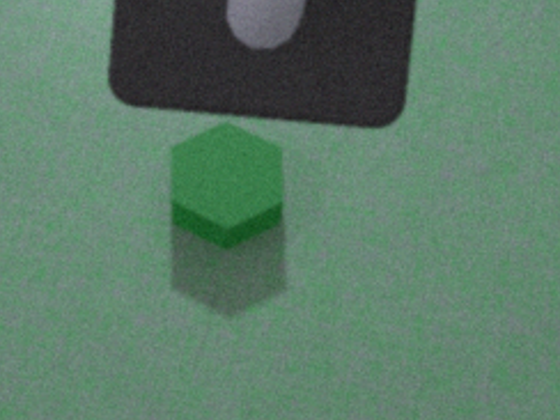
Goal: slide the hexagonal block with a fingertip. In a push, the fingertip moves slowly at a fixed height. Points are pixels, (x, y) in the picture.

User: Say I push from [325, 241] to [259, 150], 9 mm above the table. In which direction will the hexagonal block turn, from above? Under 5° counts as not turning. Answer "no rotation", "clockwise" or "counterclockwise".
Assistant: counterclockwise

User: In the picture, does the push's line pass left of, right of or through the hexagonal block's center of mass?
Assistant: Right of it

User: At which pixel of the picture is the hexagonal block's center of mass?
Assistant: [226, 185]

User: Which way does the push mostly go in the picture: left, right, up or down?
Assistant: up
